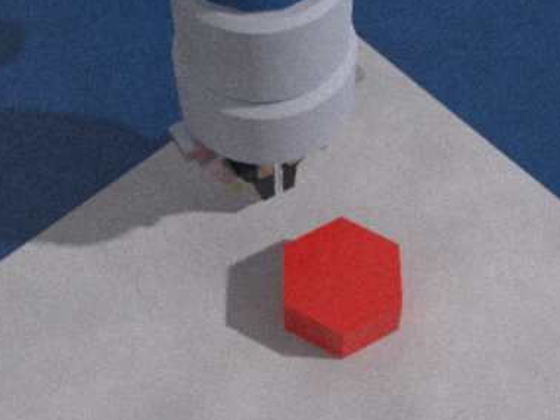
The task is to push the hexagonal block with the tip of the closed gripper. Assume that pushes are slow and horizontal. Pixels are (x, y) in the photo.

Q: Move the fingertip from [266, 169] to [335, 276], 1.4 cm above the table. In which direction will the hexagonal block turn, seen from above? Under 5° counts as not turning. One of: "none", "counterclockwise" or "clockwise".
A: none

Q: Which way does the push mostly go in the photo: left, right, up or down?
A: down
